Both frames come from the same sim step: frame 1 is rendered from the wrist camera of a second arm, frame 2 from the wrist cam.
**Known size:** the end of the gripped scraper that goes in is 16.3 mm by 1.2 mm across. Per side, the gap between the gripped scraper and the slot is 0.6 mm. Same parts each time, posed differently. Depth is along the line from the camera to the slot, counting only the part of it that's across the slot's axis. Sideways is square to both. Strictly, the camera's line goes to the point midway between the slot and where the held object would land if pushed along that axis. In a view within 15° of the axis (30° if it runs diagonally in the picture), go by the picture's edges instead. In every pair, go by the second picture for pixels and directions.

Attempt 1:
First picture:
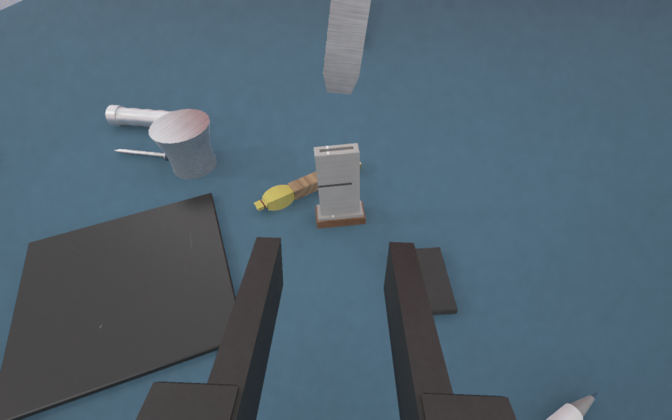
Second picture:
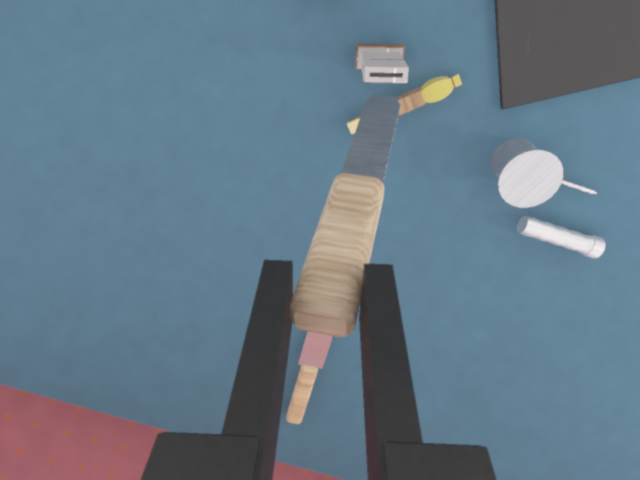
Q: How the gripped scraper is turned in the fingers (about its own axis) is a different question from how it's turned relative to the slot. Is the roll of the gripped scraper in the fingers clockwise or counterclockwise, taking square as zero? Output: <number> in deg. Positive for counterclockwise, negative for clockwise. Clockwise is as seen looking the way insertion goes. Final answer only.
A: +1
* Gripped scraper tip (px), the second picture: x=385, y=96

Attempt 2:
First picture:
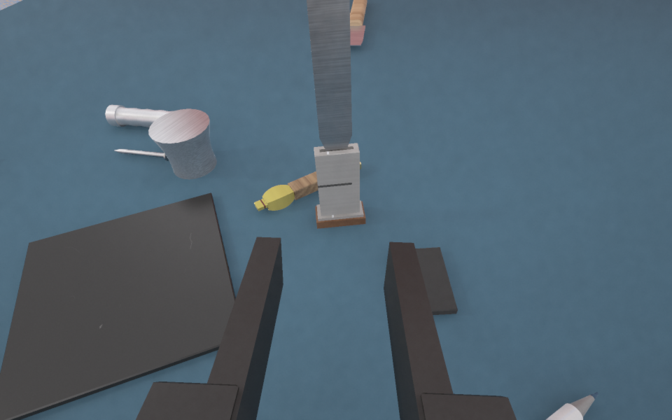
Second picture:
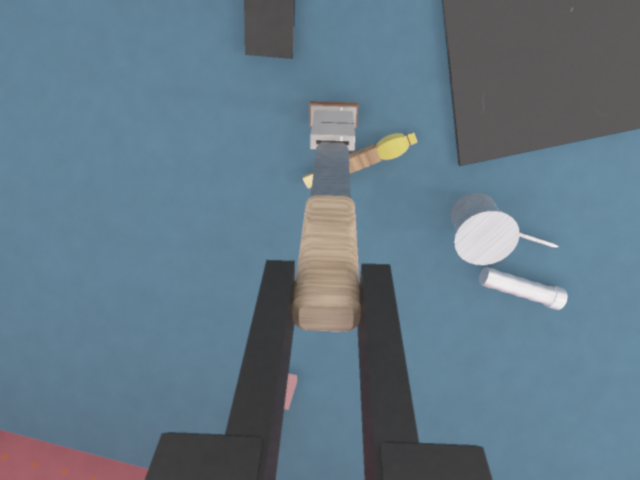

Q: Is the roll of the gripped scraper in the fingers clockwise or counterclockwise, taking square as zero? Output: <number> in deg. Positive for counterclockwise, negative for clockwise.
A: 0
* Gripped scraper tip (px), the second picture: x=332, y=142

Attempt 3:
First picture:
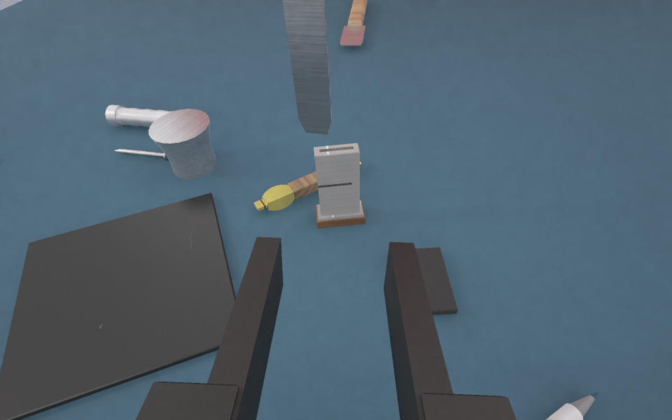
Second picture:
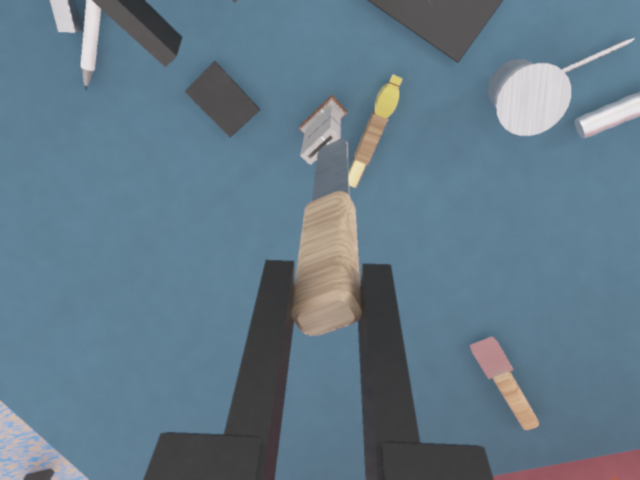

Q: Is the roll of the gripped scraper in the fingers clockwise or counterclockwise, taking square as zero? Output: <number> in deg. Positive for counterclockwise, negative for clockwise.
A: +27
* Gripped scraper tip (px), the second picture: x=332, y=142

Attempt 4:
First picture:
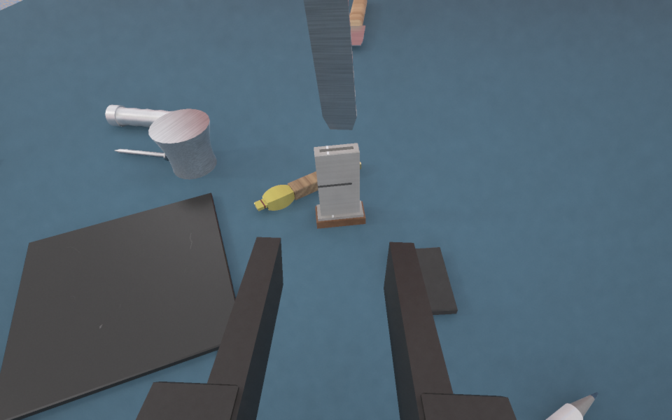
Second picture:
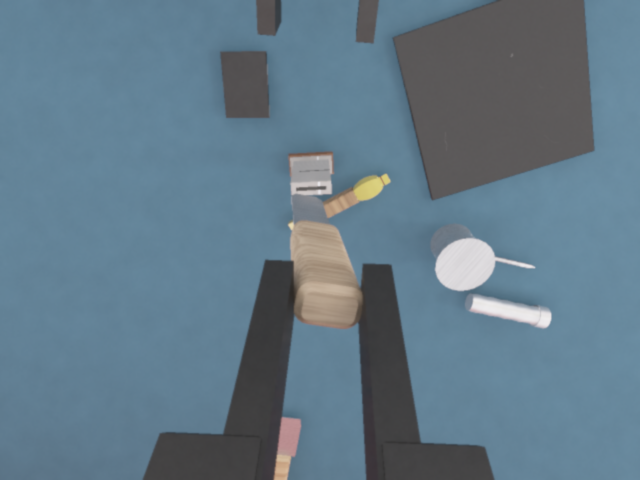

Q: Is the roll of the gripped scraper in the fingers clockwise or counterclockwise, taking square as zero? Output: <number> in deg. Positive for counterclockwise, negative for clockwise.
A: -10
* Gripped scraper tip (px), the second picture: x=305, y=195

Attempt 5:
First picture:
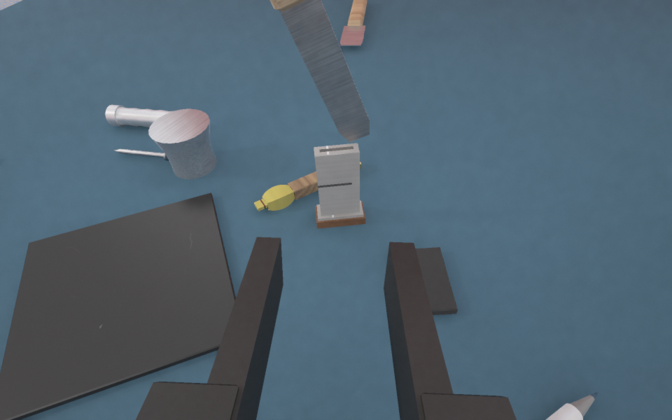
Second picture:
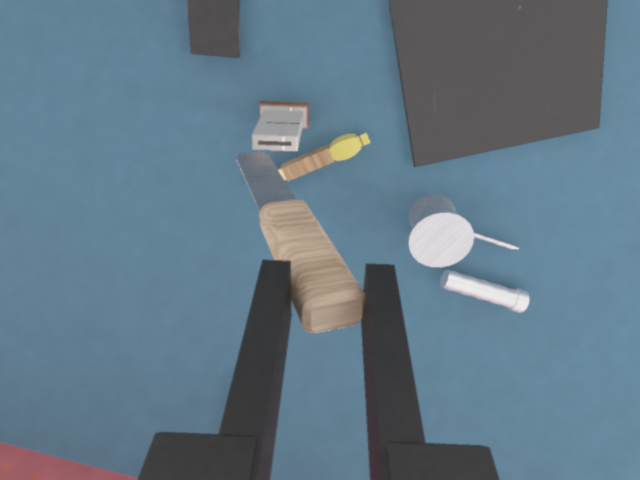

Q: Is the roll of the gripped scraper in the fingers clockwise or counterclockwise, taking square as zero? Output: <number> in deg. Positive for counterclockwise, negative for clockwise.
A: 0
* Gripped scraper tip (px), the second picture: x=250, y=152
